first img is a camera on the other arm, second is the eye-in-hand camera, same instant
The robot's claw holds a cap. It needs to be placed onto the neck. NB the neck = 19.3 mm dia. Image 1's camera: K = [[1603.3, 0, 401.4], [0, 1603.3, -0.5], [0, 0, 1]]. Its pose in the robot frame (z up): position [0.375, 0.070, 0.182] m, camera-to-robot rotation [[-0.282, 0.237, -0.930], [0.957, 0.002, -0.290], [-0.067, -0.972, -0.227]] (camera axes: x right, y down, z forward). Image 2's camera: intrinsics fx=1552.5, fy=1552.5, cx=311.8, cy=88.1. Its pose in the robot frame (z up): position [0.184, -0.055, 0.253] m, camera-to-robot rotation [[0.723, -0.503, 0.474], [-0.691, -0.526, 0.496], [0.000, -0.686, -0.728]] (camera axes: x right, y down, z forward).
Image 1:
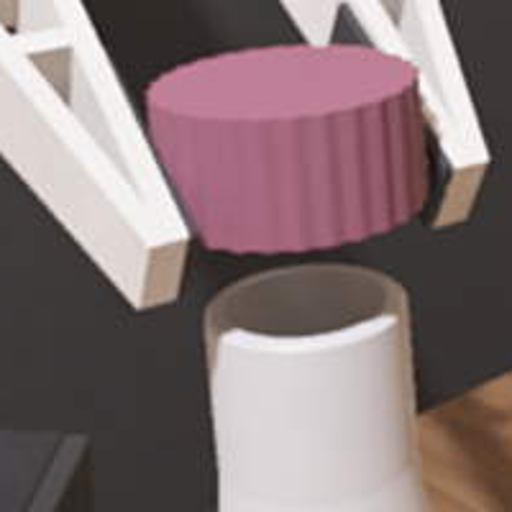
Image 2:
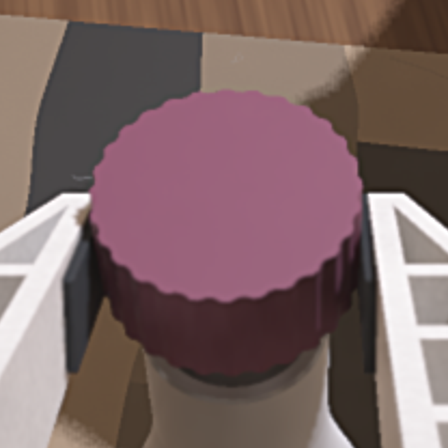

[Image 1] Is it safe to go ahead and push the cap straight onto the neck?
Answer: Yes. It's lined up and straight, so slide it straight on.
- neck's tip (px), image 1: (305,302)
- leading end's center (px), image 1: (294,201)
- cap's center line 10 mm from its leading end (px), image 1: (285,99)
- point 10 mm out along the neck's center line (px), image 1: (296,204)
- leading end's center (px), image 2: (231,265)
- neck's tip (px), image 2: (234,321)
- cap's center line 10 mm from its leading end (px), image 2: (226,201)
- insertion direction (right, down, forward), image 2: [0.00, 0.69, 0.73]
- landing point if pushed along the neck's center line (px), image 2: (235,325)
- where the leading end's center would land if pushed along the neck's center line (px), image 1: (303,301)
